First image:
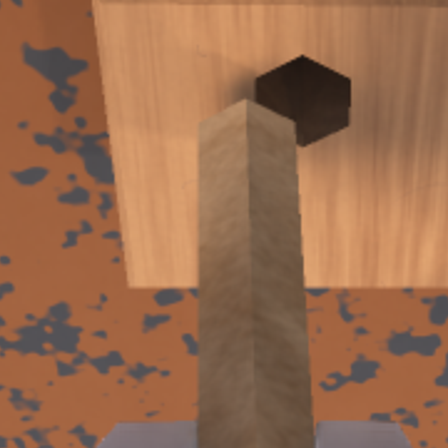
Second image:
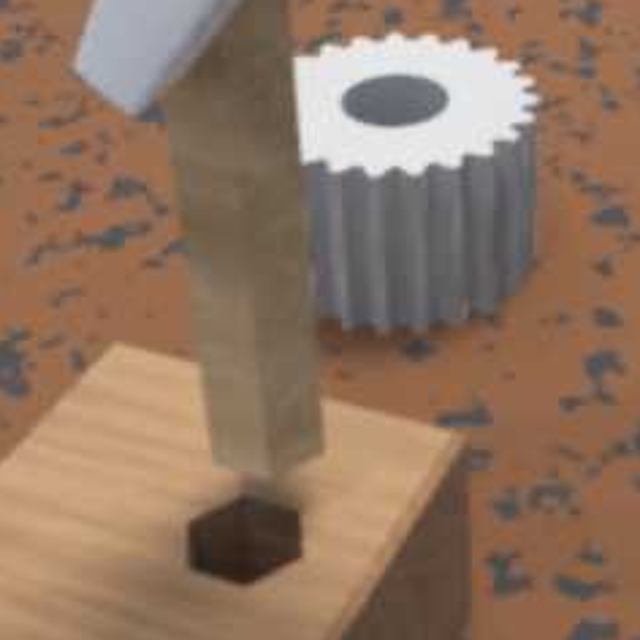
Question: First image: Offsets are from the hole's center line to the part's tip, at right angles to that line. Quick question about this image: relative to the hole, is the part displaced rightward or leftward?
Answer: It's displaced leftward.
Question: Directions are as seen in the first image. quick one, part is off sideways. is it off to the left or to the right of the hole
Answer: to the left
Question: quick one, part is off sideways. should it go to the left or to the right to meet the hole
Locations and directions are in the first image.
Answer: to the right
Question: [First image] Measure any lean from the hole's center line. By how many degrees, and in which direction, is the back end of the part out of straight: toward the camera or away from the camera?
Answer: 2°, toward the camera
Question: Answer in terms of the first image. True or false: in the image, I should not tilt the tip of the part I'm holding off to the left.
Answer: True
